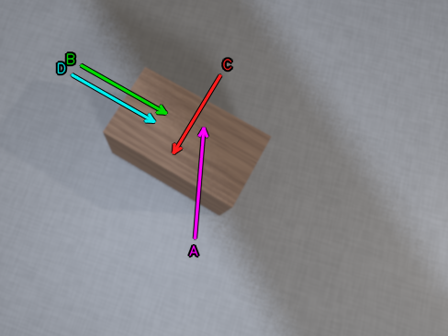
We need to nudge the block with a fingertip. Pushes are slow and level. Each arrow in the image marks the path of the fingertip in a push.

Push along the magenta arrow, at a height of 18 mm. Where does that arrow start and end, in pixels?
From (195, 238) to (203, 128)

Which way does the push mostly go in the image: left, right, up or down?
up

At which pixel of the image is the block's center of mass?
(184, 145)

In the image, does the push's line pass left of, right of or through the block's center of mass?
Right of it

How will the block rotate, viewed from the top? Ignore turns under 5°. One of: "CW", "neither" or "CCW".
CCW
